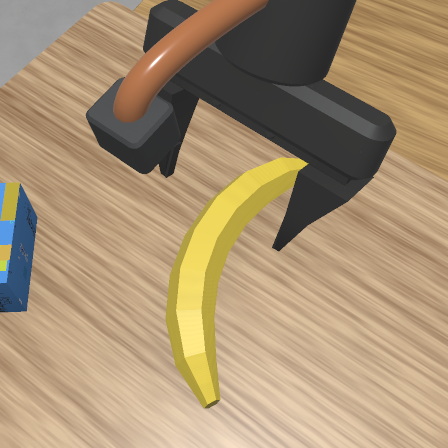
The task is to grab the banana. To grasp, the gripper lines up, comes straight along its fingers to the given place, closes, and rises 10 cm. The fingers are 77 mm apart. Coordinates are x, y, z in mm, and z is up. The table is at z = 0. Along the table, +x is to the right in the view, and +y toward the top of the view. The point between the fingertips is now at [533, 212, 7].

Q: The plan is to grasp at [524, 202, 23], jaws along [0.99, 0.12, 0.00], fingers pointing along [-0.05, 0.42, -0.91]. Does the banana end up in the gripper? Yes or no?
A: No
